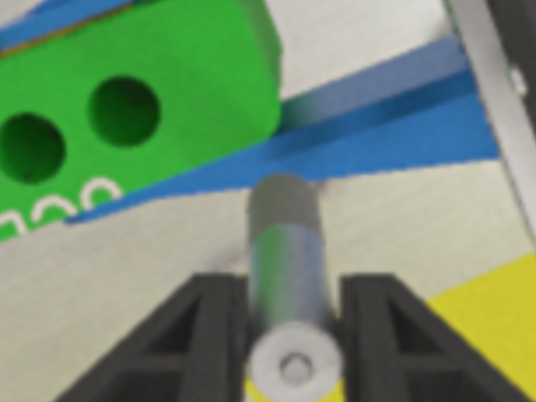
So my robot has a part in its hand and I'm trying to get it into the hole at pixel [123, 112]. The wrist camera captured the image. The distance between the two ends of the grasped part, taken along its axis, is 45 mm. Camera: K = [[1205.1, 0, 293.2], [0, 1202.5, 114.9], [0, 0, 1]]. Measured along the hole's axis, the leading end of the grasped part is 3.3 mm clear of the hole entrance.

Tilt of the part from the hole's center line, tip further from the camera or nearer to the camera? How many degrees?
nearer, 6°

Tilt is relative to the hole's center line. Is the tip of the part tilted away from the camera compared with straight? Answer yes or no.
no

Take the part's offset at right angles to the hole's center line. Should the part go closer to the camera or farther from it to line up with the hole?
Closer

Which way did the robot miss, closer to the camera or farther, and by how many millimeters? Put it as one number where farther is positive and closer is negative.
+6.0 mm

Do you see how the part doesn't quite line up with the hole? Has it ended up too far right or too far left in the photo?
It's ended up too far right.

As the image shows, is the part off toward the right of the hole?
Yes

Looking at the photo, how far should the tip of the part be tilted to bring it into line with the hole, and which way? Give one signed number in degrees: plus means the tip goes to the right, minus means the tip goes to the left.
4°

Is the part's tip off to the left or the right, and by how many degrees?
The left, 4°
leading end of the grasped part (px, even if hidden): (282, 205)
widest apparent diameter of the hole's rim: 76 px
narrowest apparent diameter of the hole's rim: 73 px
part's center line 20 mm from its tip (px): (287, 268)
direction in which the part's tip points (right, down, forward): [-0.04, -0.33, 0.94]
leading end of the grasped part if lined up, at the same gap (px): (120, 117)
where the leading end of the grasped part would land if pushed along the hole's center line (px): (282, 198)
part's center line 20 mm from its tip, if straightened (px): (281, 251)
